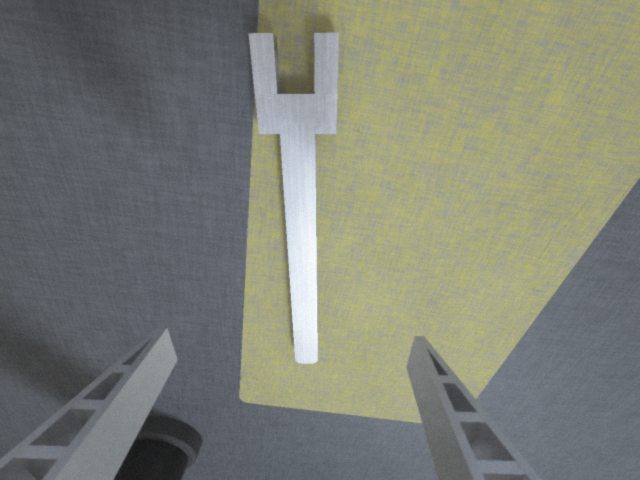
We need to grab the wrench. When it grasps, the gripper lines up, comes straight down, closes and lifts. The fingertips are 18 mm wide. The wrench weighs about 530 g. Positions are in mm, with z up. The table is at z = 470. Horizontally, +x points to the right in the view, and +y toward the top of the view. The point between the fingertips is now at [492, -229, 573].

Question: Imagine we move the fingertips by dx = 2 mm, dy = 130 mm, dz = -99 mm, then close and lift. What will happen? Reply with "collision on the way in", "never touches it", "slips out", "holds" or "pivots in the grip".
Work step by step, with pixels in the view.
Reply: Open fingertips: [209, 0] and [397, 6]
Their height above the table: 4 mm
Way in: clear.
Between the pads: nothing. They close 4 mm to the side of it.
Answer: never touches it

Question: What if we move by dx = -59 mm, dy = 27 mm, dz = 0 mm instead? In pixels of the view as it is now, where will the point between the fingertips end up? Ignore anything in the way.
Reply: [121, 293]

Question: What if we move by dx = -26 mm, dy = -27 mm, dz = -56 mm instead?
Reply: [262, 303]

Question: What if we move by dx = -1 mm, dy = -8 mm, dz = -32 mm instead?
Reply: [296, 307]

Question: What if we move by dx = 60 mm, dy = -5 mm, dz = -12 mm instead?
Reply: [430, 336]

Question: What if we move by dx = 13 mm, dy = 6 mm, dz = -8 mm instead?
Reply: [323, 322]

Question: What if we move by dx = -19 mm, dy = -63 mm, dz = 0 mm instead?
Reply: [259, 433]

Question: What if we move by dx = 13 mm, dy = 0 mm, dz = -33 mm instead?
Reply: [323, 294]
